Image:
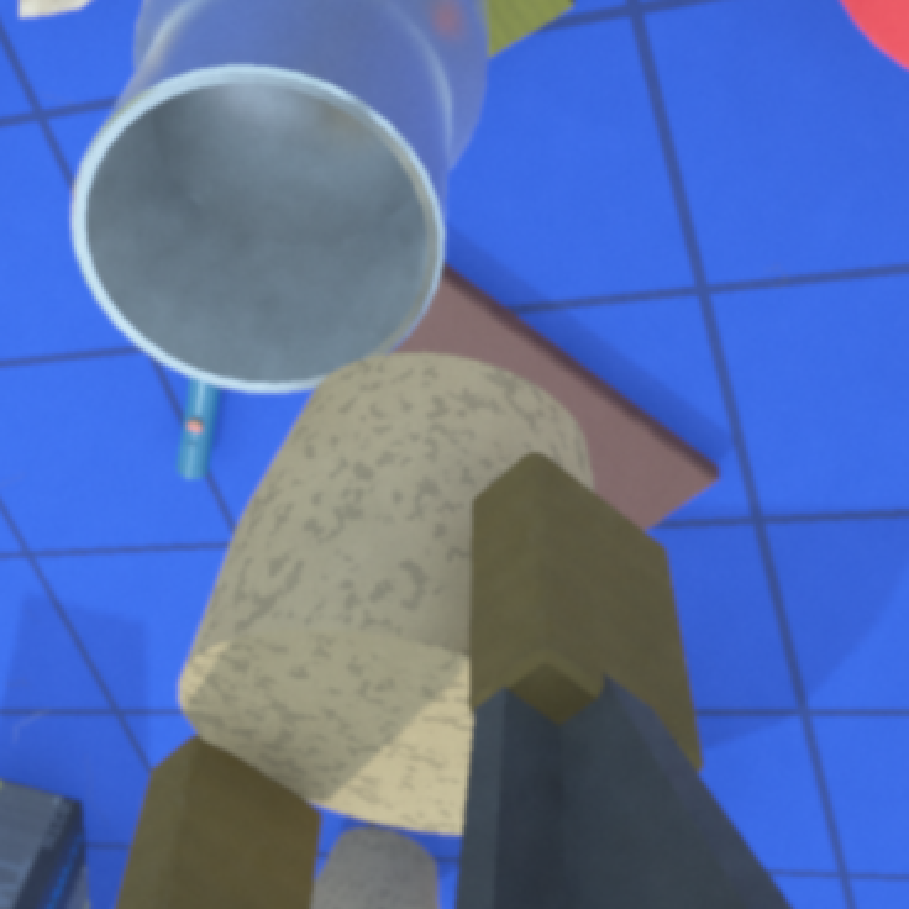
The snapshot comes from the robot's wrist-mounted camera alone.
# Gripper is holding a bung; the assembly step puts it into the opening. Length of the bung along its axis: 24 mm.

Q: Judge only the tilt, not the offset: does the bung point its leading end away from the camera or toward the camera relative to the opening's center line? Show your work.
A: If it were straight, the bung would be seen about 39° from end-on
It's seen about 57° from end-on
Its rear end leans 57 - 39 = 18° away from the camera, so its leading end points toward the camera
Answer: toward

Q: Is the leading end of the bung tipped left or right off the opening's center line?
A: right

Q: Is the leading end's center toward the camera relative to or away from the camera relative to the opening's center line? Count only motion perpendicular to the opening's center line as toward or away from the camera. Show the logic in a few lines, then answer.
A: Leading end at [444, 441], opening at [255, 240]
Gap along the axis ≈ 8.1 mm
Pushed straight in, it lands at [447, 382]
Its miss has a component of 107.0 px away from the camera
Scale that way ≈ 9.74 px/mm
Offset = 107.0 / 9.74 = 11.0 mm
Answer: away

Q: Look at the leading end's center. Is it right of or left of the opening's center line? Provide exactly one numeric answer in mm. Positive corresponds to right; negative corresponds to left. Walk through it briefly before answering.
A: Leading end at [444, 441], opening at [255, 240]
Gap along the axis ≈ 8.1 mm
Pushed straight in, it lands at [447, 382]
Its miss has a component of 212.7 px right
Scale that way ≈ 11.56 px/mm
Offset = 212.7 / 11.56 = 18.4 mm
Answer: 18.4

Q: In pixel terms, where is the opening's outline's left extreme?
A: [85, 212]

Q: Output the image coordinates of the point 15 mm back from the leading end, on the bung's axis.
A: [415, 614]

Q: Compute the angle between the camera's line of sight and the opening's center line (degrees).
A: 32

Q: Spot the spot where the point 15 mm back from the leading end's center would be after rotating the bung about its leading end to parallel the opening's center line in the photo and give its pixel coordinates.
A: [438, 576]
